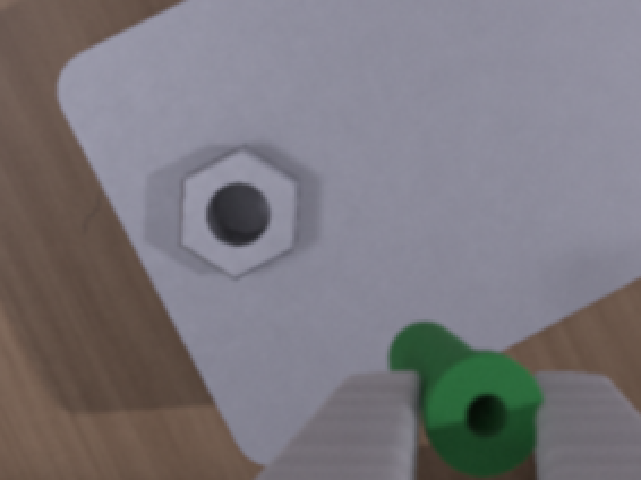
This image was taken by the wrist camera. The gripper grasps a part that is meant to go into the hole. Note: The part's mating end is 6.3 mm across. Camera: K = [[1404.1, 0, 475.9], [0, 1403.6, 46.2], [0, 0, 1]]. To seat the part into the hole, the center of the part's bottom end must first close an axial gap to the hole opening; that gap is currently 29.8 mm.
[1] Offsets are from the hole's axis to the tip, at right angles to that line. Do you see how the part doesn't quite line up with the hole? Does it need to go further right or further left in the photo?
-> It needs to go further left.
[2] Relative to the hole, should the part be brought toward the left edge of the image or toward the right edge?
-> It should be brought toward the left edge.
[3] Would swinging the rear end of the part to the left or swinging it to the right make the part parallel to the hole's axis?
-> left
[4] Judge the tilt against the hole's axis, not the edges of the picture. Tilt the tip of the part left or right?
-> Right
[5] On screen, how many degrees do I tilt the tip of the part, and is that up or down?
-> 3°, up
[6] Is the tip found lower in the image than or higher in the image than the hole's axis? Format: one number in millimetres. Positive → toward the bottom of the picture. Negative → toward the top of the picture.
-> +9.0
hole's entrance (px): (238, 214)
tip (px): (424, 357)
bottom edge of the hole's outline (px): (238, 246)
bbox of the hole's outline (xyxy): [205, 182, 270, 246]
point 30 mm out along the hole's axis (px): (210, 256)
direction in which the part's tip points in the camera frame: [-0.22, 0.04, 0.97]
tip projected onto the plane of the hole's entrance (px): (409, 296)
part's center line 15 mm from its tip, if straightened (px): (434, 401)
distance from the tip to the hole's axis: 20.3 mm
